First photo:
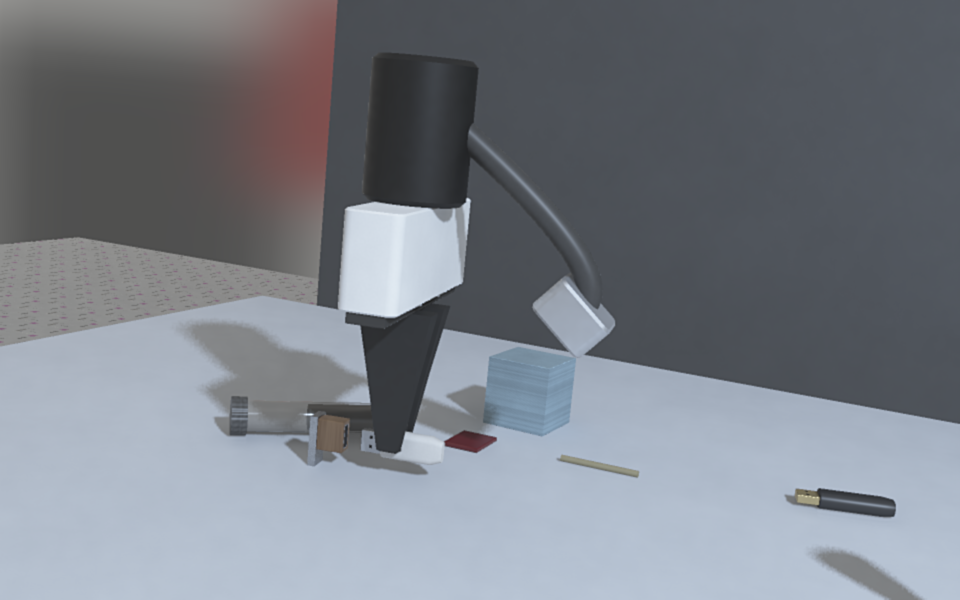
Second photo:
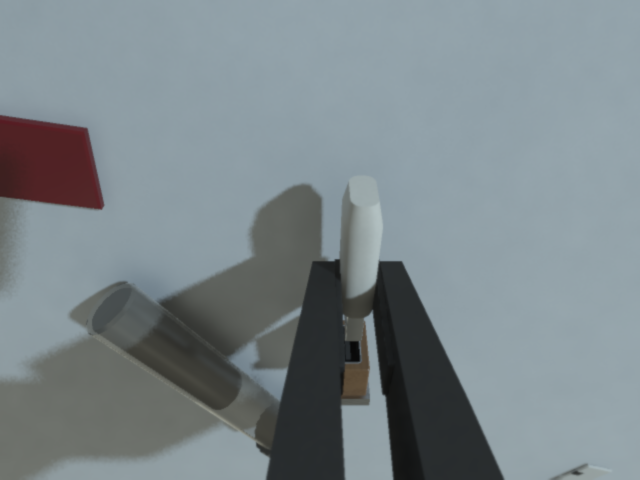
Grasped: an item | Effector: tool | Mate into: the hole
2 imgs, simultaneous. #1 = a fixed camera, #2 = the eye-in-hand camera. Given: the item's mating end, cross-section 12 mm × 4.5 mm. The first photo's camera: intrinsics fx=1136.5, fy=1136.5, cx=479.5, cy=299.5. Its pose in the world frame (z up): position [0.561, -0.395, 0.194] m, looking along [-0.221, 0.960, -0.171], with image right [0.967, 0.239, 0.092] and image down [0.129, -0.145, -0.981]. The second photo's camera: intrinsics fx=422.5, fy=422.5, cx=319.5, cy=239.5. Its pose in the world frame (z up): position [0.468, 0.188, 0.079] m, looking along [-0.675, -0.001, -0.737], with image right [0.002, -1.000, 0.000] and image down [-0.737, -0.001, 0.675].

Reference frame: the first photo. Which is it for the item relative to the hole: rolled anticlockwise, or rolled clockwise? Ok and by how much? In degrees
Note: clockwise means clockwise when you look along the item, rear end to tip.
0.0°

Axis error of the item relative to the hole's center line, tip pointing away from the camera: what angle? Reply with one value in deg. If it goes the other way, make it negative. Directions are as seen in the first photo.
-0.1

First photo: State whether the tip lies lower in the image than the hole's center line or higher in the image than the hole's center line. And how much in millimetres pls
0.1 mm lower
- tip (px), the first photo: [362, 439]
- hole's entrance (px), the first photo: [345, 436]
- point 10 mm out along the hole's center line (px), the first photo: [362, 438]
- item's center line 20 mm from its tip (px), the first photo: [396, 444]
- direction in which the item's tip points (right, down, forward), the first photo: [-0.97, -0.13, 0.22]
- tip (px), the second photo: [352, 323]
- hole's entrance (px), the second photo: [350, 343]
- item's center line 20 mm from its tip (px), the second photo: [356, 275]
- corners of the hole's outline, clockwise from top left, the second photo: [341, 325], [357, 326], [360, 362], [342, 362]
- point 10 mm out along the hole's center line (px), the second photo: [352, 323]
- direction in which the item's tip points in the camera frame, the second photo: [0.00, 0.74, 0.67]
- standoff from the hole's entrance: 9.8 mm
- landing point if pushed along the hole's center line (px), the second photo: [350, 343]
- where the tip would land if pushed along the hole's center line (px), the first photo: [345, 436]

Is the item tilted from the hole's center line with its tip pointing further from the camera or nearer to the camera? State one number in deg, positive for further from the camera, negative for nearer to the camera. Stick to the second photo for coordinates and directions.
-0.1
